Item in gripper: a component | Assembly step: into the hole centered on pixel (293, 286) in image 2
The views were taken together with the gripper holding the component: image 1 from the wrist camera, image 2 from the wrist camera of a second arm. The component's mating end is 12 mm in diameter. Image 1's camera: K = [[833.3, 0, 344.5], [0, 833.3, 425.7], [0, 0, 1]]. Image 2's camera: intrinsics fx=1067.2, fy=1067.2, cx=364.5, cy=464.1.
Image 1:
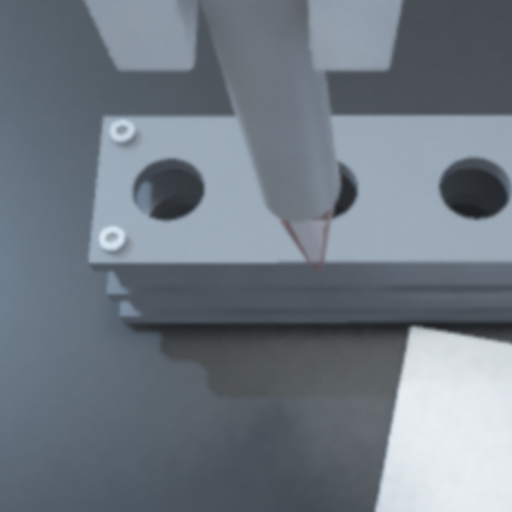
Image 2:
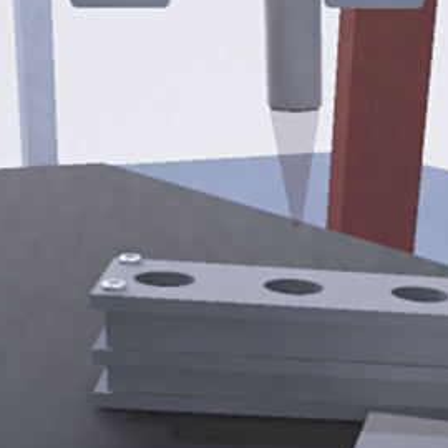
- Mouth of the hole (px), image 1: [322, 188]
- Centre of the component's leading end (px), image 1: [317, 265]
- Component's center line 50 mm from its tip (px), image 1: [282, 106]
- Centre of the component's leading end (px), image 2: [297, 225]
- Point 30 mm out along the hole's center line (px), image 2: [299, 181]
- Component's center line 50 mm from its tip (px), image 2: [292, 9]
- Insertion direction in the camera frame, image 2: [-0.08, 0.91, 0.41]
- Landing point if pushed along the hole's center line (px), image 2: [292, 321]
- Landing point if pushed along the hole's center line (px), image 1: [320, 320]
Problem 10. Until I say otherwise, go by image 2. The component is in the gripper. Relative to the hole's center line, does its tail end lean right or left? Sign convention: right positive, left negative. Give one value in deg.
-4
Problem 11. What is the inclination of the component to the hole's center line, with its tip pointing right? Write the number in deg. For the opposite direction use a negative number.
4
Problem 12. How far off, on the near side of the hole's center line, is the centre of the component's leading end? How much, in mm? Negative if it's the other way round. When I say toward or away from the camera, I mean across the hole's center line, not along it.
34.8
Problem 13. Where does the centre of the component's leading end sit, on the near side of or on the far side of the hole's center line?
Near side
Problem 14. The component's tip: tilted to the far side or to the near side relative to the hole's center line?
Far side
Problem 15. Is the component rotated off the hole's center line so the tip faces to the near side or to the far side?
Far side
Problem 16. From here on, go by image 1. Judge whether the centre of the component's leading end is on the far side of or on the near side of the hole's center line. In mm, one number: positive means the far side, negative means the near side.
-34.8
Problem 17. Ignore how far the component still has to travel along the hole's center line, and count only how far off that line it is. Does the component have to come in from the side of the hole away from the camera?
No
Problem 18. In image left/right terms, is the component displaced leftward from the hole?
Yes
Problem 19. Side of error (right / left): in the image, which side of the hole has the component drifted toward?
Left
